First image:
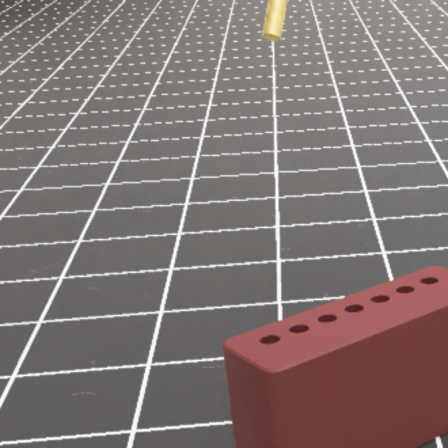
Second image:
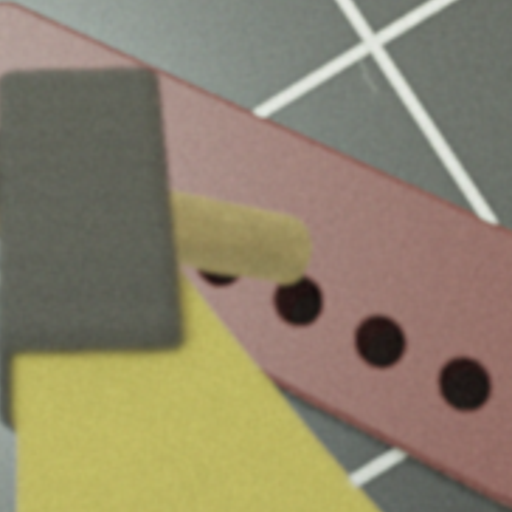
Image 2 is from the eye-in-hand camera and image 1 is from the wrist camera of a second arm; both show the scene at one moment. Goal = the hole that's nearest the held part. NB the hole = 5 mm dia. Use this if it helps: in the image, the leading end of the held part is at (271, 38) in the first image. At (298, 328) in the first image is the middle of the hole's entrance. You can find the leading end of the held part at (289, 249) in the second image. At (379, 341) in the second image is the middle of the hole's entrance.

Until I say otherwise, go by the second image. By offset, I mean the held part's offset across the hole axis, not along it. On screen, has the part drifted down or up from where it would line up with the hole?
Down
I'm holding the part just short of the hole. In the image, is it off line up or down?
down
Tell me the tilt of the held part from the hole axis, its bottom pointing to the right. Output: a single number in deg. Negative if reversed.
30.6
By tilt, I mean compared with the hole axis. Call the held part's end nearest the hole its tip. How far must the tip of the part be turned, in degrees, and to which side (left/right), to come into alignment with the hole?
30.6 degrees, left
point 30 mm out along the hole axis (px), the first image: (288, 213)
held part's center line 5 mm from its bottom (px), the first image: (275, 16)
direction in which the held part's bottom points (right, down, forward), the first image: [-0.17, 0.98, -0.06]
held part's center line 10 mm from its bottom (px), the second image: (185, 229)
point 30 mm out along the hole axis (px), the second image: (353, 307)
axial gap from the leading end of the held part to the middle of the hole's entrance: 70.1 mm
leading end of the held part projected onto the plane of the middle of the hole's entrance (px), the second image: (374, 351)
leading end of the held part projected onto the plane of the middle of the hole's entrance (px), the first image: (296, 327)
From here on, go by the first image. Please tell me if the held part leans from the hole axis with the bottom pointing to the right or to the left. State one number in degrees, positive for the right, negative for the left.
-15.1
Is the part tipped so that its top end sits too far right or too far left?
right
